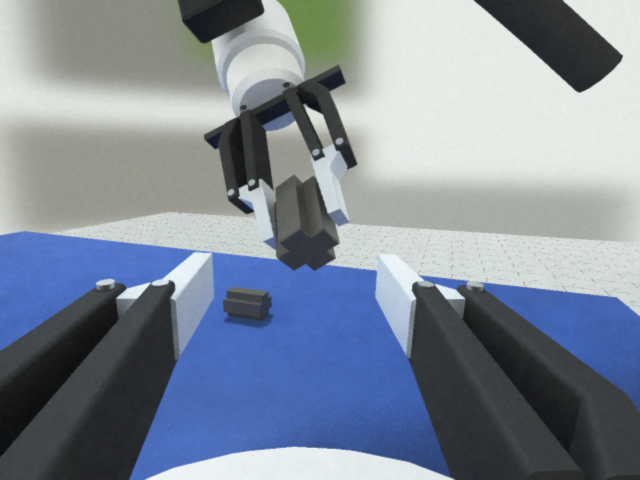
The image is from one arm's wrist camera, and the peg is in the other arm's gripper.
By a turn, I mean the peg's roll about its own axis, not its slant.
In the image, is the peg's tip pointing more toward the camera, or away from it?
Toward
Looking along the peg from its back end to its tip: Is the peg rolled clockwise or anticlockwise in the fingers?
Clockwise
